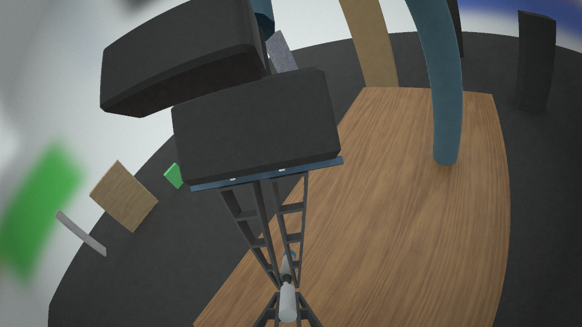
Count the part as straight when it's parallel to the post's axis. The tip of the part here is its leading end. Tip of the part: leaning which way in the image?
Left
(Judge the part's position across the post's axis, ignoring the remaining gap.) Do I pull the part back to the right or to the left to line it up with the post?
left
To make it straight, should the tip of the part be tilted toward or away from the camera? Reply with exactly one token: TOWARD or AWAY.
TOWARD
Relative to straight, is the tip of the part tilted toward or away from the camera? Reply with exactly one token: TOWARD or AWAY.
AWAY
